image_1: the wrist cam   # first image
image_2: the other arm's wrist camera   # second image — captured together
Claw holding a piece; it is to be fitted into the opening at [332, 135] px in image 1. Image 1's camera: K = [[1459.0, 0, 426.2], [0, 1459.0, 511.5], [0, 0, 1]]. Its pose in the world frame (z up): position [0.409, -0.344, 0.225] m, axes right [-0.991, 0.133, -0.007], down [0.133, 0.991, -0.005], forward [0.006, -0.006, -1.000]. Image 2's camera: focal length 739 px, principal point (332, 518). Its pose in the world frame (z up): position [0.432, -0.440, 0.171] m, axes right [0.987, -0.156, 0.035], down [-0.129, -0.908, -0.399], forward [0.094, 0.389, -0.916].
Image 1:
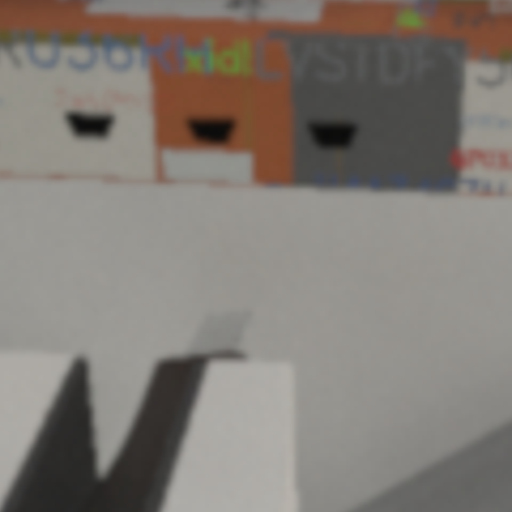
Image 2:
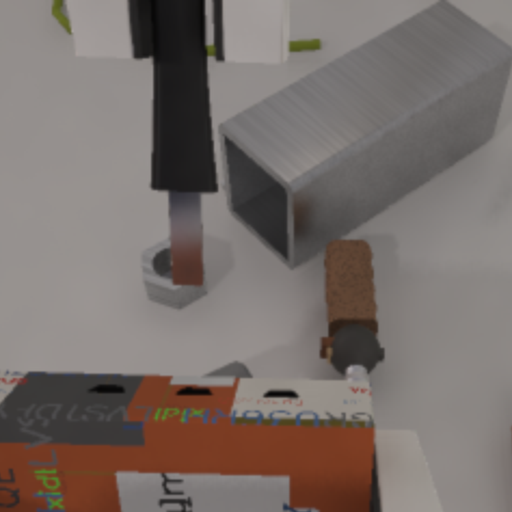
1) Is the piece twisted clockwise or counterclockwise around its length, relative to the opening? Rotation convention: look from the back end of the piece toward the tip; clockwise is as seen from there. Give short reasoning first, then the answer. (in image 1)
Across its tip, its midline runs from (209, 324) to (252, 319)
Matched to the opening, that would run from (208, 320) to (253, 323)
So it's rolled about 10° counterclockwise
Answer: counterclockwise
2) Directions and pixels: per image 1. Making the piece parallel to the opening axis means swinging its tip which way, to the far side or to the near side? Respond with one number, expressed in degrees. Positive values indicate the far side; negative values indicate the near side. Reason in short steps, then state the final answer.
If it were straight, the piece would be seen about 27° from end-on
It's seen about 24° from end-on
Its back end leans 27 - 24 = 3° to the near side, so its tip points to the far side
Answer: -3
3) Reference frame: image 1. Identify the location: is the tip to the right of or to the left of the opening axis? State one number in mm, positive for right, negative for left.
-4.6
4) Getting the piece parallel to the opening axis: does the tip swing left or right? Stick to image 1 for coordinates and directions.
left
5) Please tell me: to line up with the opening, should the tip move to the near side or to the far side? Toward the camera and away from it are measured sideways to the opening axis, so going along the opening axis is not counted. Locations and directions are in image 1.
near side
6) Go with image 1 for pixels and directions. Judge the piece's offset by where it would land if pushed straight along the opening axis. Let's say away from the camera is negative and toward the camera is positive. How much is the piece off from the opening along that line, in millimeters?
-17.0 mm
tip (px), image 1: (230, 321)
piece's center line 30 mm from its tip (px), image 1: (156, 458)
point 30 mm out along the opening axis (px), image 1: (304, 260)
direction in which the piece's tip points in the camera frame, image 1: [0.07, -0.47, 0.88]
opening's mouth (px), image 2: (107, 388)
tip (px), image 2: (187, 282)
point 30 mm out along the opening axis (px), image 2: (71, 137)
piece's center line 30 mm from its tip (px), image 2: (179, 34)
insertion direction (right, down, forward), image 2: [-0.03, 0.83, 0.55]
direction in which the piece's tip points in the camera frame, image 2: [-0.09, 0.78, 0.62]
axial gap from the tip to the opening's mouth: 10.0 mm
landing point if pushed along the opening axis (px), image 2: (193, 349)
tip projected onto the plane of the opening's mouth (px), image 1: (244, 279)
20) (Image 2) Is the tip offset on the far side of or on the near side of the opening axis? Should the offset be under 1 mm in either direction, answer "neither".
far side
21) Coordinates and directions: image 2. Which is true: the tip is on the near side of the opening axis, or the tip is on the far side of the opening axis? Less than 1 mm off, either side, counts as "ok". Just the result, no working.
far side
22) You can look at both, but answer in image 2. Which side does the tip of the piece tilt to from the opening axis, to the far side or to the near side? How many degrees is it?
far side, 5°
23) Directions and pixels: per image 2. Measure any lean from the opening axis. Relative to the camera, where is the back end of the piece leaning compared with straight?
Toward the camera
